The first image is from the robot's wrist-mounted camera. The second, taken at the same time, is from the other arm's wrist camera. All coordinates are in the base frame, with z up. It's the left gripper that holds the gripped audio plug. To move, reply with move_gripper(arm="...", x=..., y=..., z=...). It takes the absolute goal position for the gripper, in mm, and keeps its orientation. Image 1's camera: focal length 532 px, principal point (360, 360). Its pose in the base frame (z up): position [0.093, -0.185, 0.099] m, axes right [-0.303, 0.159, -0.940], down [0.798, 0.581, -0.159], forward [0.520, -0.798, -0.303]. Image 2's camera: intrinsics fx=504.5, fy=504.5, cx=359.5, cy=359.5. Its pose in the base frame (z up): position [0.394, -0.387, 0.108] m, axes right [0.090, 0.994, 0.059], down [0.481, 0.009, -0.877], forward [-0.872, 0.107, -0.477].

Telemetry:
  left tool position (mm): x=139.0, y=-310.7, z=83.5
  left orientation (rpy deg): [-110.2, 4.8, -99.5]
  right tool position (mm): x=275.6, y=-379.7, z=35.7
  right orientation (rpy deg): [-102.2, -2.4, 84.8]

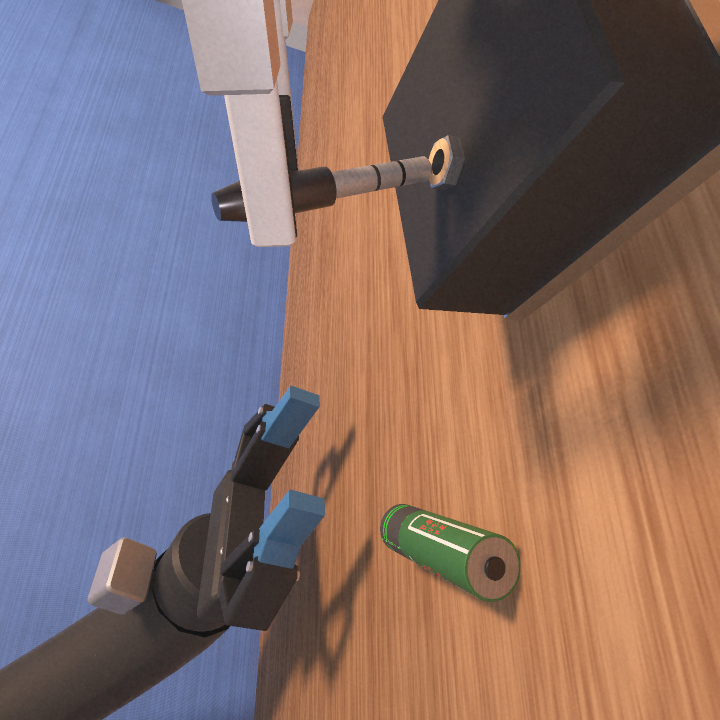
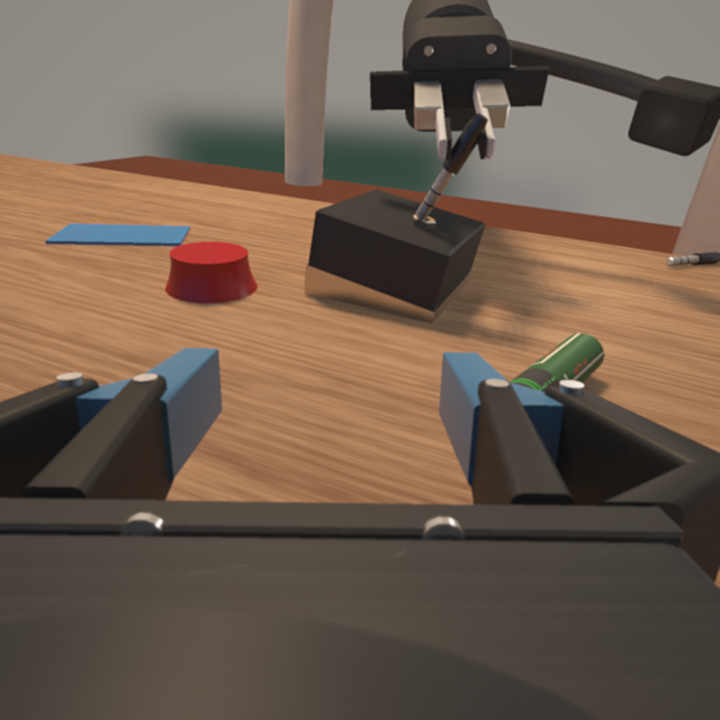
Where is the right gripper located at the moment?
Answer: x=275.6, y=-379.7, z=35.7
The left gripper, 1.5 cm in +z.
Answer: move_gripper(arm="left", x=139.0, y=-310.7, z=98.5)
